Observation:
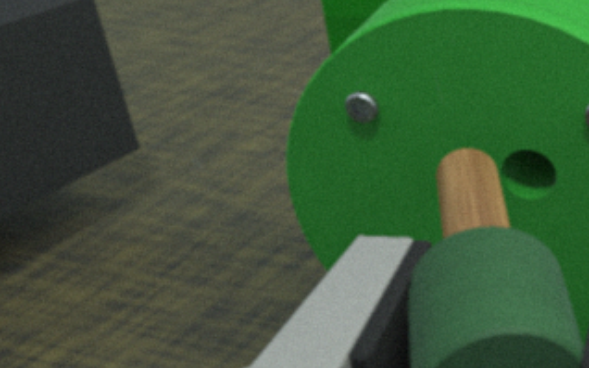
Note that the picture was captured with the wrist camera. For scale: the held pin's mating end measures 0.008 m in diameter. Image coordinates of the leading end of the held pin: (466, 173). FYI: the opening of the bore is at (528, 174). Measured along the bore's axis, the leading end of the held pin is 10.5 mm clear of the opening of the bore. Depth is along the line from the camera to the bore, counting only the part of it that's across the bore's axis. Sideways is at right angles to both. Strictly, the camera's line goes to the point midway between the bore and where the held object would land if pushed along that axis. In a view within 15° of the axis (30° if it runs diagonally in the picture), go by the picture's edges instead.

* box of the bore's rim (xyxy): [501, 149, 556, 198]
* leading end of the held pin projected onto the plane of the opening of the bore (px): (485, 139)

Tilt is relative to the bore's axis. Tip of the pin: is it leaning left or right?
Left.

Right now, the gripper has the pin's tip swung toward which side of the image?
Left
